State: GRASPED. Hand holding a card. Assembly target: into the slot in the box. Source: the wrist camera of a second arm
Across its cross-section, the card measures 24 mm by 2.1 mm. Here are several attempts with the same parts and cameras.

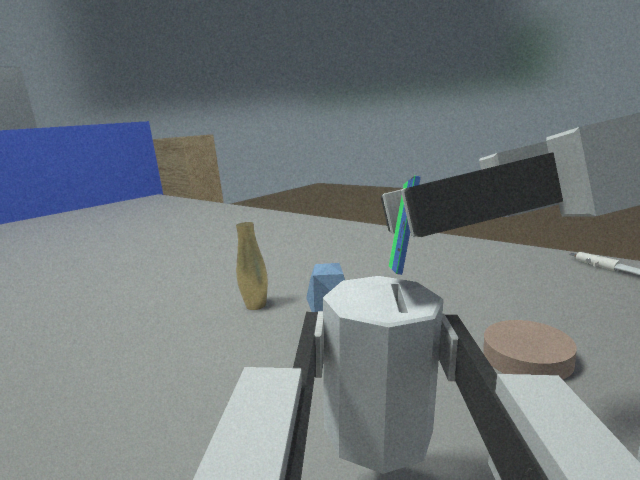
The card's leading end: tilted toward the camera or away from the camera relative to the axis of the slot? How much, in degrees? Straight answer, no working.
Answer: toward, 15.1 degrees
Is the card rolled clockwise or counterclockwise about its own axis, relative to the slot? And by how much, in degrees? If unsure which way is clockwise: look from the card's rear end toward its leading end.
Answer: clockwise, 1.6 degrees
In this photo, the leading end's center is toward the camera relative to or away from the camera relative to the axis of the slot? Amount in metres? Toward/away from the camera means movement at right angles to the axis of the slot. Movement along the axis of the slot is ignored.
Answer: away, 0.0041 m
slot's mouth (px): (399, 296)
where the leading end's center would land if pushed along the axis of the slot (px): (393, 291)

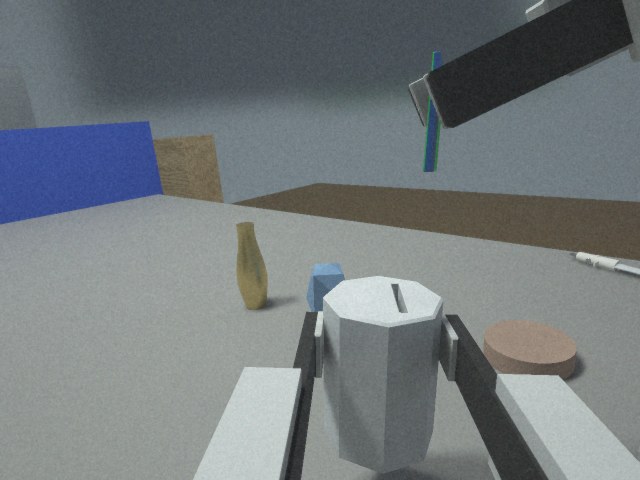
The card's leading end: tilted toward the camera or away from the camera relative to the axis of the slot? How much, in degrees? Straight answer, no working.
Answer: toward, 5.3 degrees
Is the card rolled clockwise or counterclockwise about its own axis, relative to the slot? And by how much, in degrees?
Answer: clockwise, 16.4 degrees
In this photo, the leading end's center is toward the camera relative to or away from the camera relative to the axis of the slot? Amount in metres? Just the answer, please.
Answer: toward, 0.0004 m
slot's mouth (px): (399, 296)
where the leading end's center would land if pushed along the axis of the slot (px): (422, 298)

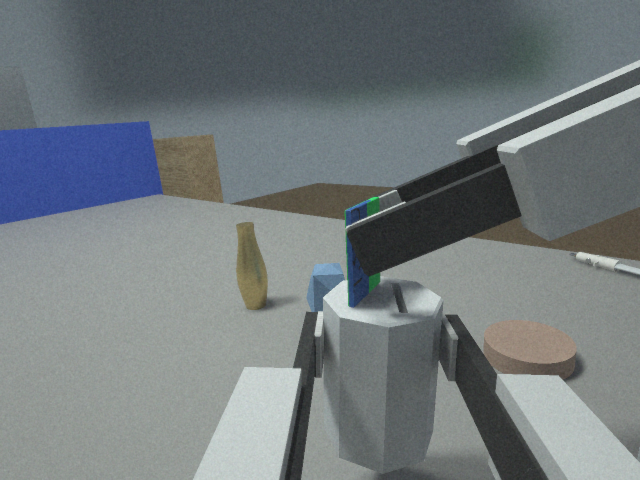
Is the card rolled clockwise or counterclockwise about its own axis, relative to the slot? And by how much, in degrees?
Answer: clockwise, 25.3 degrees
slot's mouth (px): (399, 296)
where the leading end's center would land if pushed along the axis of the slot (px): (365, 295)

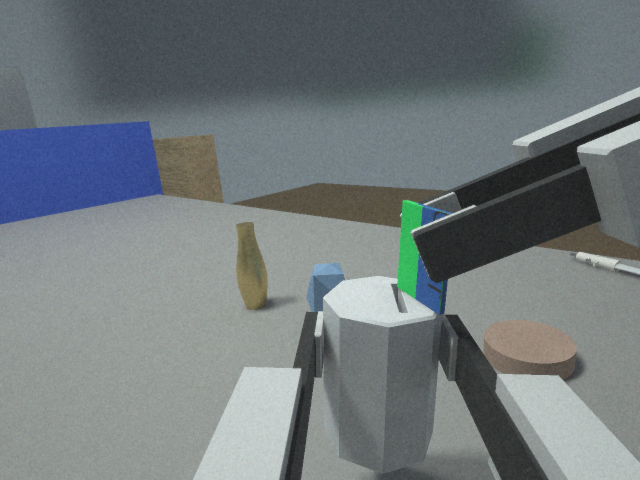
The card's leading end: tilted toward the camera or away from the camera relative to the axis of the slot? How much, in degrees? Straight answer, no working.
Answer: toward, 0.6 degrees
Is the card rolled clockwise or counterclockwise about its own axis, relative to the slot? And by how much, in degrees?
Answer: counterclockwise, 25.3 degrees
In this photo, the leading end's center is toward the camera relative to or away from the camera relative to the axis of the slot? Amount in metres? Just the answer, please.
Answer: toward, 0.0019 m
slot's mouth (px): (399, 296)
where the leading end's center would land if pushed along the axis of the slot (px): (418, 300)

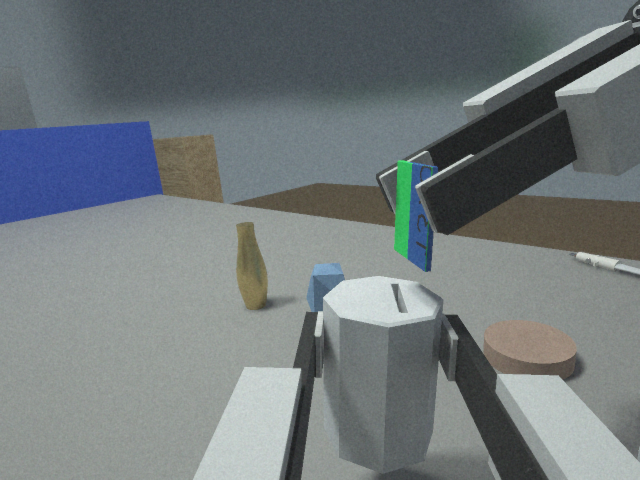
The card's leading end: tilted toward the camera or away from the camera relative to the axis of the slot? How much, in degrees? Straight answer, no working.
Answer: 0.0 degrees
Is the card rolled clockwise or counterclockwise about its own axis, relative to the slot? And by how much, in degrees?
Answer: counterclockwise, 16.3 degrees
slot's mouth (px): (399, 296)
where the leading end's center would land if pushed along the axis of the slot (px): (408, 296)

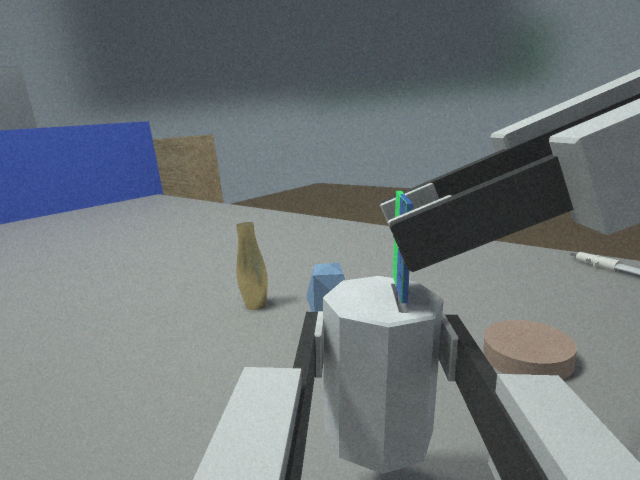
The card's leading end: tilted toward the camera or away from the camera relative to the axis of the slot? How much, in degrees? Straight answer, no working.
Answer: 0.0 degrees
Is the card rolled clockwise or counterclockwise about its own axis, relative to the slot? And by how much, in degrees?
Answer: 0.0 degrees
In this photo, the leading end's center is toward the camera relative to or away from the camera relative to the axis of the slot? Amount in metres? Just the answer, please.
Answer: 0.0000 m
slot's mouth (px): (399, 296)
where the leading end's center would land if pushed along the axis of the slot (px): (399, 296)

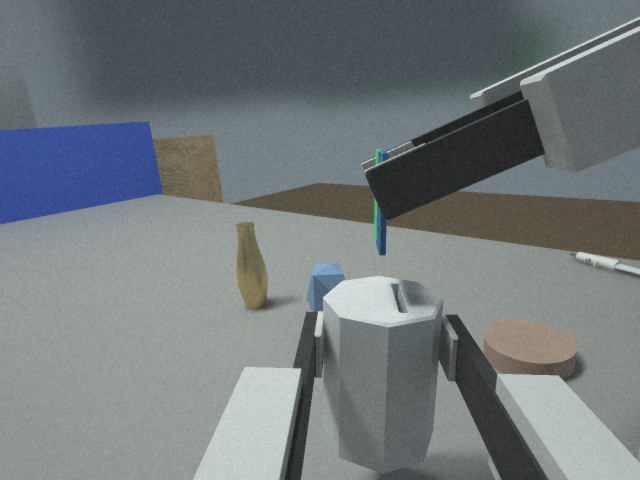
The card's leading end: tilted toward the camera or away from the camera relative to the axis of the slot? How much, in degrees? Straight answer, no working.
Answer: toward, 0.5 degrees
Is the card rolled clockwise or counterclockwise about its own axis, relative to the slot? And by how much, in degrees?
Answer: 0.0 degrees
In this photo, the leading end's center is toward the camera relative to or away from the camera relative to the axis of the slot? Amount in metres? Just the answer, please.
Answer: away, 0.0038 m
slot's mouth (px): (399, 296)
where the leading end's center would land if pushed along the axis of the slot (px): (377, 290)

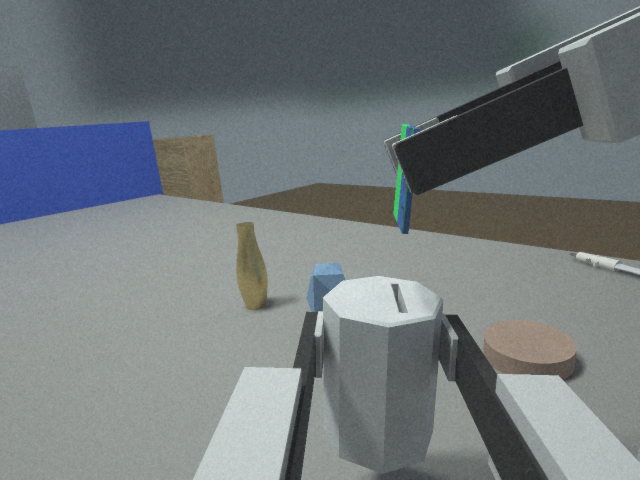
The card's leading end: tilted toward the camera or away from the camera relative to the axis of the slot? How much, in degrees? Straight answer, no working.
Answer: away, 2.5 degrees
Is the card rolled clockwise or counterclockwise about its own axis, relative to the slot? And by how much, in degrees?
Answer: clockwise, 0.3 degrees
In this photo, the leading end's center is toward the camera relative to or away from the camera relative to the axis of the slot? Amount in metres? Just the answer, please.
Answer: away, 0.0050 m
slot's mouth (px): (399, 296)
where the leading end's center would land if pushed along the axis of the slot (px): (397, 290)
